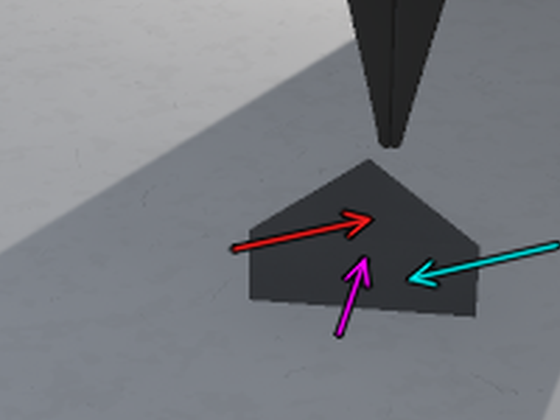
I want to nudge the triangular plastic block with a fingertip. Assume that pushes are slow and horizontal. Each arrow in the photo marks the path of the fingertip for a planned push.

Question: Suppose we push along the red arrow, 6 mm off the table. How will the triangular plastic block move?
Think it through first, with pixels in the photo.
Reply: The push goes from [234, 248] to [368, 219].
In the photo, it goes mostly right.
The center of mass is at [364, 244]. Projected to the push's height, it's at [363, 261].
The push's line passes above the center of mass.
Pushing right, above the center of mass, turns it clockwise.
Answer: It slides, and turns clockwise by about 20° (seen from above).
